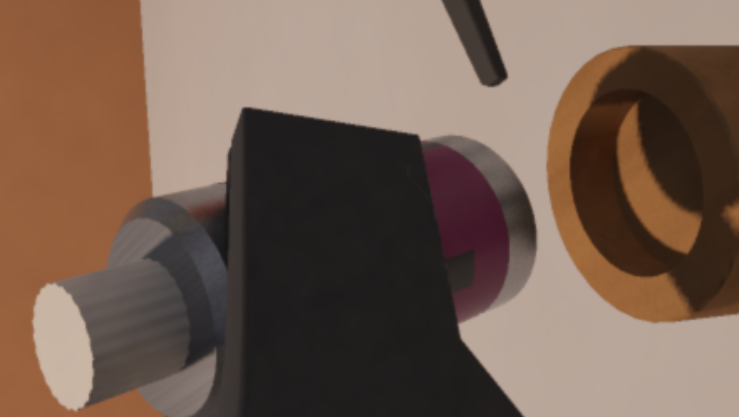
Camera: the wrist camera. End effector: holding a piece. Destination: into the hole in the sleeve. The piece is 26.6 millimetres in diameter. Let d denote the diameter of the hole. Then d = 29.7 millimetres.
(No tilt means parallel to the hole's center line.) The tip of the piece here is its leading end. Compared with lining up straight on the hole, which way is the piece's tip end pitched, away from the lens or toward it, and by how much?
Away from the lens, 20°

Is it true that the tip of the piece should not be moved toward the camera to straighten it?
No

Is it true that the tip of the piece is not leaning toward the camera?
Yes

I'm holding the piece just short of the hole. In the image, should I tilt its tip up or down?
Down

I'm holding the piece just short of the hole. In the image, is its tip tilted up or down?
Up

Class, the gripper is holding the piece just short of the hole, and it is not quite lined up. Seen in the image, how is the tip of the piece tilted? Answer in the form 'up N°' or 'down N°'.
up 8°

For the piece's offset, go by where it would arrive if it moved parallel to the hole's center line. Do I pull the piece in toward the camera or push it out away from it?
Pull it in toward the camera, 4.2 mm.

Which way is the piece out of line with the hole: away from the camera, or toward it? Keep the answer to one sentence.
It is out of line away from the camera.

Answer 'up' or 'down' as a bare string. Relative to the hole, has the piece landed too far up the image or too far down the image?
down

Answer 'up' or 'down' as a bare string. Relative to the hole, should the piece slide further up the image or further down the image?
up

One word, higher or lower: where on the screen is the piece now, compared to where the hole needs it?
lower
